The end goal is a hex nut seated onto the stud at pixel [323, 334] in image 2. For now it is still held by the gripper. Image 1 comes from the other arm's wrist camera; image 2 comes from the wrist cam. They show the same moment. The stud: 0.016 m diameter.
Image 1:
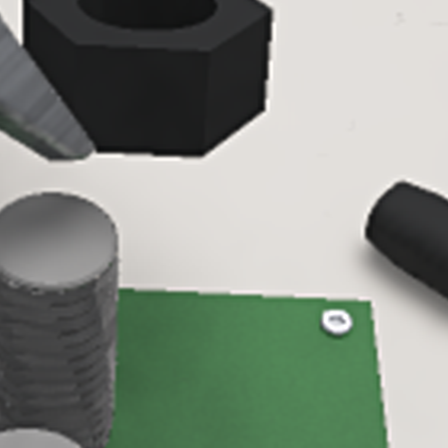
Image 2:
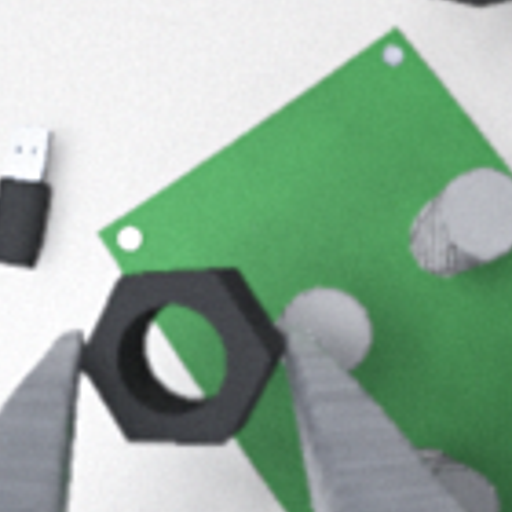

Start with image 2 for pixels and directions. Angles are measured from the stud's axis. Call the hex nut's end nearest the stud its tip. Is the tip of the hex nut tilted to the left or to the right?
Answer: The tip is tilted to the right.
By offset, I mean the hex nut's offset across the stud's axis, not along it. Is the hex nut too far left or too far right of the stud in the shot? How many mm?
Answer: Left, 20 mm
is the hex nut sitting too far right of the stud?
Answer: no
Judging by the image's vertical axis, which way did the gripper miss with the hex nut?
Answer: Down
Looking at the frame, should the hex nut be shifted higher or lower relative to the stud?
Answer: Higher
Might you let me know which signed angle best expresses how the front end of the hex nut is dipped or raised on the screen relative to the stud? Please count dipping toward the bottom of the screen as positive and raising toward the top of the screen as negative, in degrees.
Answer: -8°
